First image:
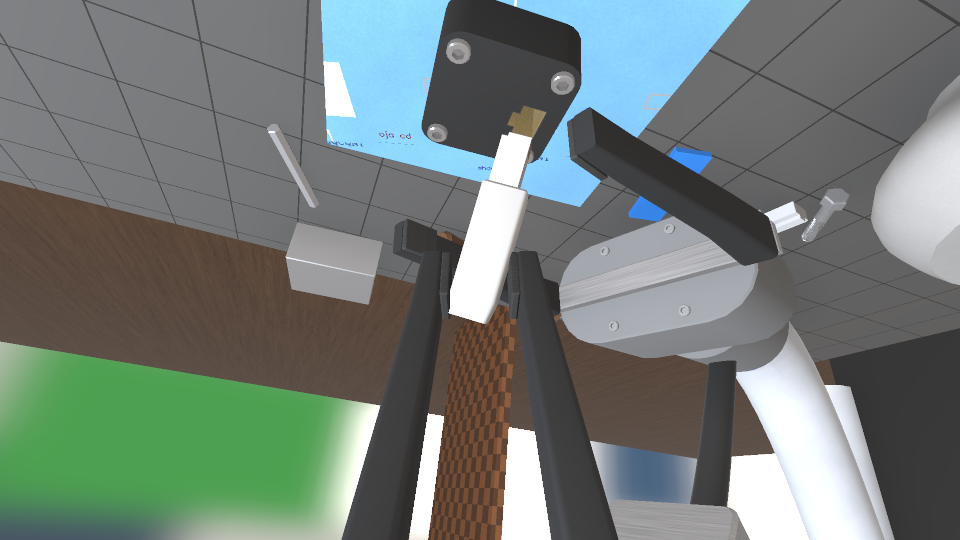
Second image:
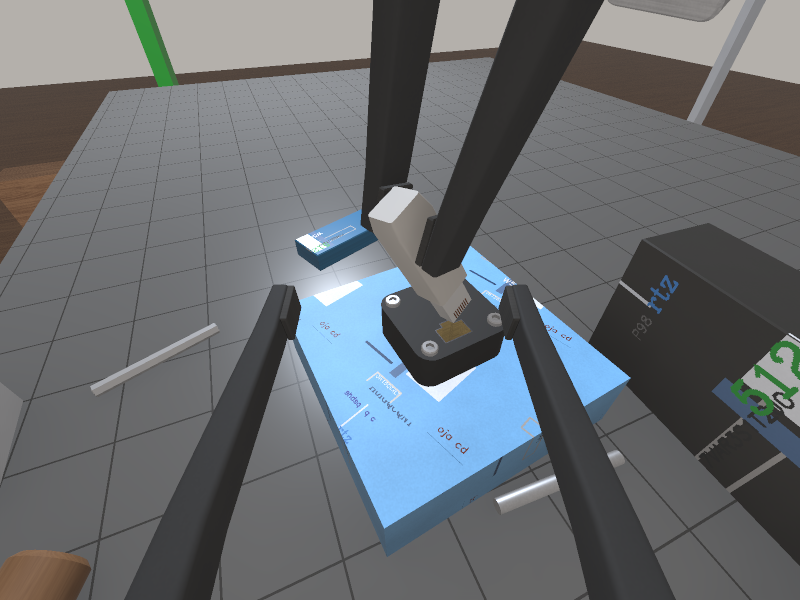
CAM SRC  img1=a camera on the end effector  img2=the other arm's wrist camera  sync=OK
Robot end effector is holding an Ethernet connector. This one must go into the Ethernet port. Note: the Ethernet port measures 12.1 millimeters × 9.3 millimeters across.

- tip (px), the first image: (520, 141)
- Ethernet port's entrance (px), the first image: (528, 123)
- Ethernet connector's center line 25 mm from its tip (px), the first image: (496, 223)
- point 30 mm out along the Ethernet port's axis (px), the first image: (522, 203)
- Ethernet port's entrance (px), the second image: (453, 331)
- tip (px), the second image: (456, 308)
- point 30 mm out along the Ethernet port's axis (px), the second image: (462, 270)
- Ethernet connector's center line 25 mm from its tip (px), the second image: (431, 267)
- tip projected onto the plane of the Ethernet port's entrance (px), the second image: (453, 325)
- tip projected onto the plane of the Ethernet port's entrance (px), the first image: (522, 117)

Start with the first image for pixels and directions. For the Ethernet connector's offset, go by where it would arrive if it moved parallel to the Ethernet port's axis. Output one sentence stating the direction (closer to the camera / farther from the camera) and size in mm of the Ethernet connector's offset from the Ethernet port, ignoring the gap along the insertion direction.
The Ethernet connector is 2.2 mm closer to the camera.

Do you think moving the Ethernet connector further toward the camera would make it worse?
Yes

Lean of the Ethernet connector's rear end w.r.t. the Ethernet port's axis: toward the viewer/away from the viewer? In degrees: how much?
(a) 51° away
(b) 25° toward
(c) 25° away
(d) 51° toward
c

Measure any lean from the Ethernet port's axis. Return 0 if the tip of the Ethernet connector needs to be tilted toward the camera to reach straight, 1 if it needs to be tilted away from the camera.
1

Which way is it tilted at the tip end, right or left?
right

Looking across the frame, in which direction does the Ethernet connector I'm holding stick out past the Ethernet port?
To the left.

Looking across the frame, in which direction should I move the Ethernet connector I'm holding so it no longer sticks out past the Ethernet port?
To the right.

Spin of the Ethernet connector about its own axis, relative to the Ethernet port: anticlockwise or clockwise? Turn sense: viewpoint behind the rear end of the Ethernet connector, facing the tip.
anticlockwise

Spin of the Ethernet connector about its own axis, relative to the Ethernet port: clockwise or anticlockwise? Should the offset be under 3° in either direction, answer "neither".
anticlockwise
